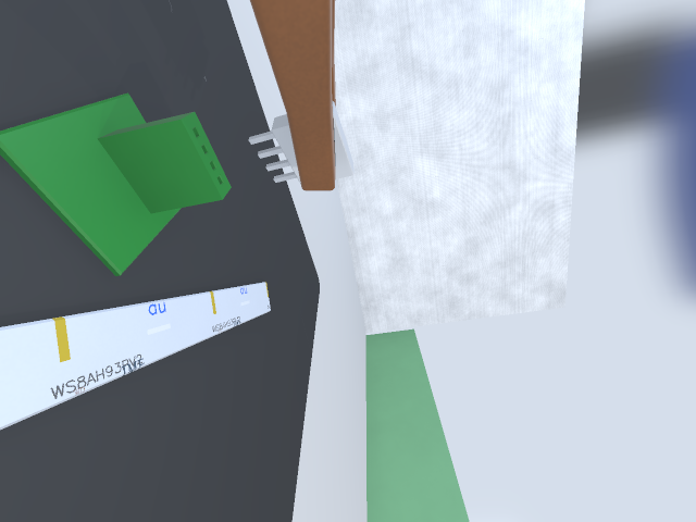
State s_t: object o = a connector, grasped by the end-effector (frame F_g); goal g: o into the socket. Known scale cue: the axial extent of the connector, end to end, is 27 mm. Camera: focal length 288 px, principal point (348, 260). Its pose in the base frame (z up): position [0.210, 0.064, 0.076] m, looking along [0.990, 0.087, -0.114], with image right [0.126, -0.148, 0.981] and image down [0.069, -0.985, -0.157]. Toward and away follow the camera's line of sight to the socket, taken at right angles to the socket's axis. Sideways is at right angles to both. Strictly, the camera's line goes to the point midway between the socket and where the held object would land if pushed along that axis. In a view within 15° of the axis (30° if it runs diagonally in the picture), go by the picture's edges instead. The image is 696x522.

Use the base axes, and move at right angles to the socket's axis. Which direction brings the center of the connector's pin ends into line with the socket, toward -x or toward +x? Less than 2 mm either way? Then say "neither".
-x

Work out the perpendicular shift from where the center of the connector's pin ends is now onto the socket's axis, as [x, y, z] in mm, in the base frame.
[-3.6, 3.0, 0.0]

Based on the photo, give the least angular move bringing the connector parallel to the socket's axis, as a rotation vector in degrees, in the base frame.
[-1, 7, 0]

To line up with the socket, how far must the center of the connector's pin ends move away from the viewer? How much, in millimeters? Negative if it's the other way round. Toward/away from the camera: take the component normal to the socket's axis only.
-1.7

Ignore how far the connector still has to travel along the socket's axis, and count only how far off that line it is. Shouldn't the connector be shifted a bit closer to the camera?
Yes

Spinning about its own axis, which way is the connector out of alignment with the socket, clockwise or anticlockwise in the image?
It's out anticlockwise.

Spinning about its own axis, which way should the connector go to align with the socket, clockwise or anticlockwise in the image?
It should go clockwise.

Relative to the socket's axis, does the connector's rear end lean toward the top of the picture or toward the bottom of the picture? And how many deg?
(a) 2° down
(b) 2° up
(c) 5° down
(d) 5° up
b

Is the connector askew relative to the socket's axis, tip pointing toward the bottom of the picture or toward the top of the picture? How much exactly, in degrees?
down, 2°

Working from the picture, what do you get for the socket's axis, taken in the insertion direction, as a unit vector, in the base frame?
[0.00, 0.00, -1.00]

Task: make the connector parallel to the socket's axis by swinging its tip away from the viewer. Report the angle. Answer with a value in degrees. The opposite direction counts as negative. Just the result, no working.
-6

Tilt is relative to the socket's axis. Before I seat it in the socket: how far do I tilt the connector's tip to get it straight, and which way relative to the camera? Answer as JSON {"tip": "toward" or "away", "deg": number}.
{"tip": "toward", "deg": 6}
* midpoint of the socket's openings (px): (209, 157)
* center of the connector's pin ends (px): (263, 161)
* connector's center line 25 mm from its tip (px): (338, 142)
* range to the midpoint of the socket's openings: 10.5 cm
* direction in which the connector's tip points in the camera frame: [-0.96, 0.15, 0.23]
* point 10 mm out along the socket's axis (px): (239, 151)
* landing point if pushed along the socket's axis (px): (217, 171)
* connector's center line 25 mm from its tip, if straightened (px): (340, 145)
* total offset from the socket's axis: 4.7 mm
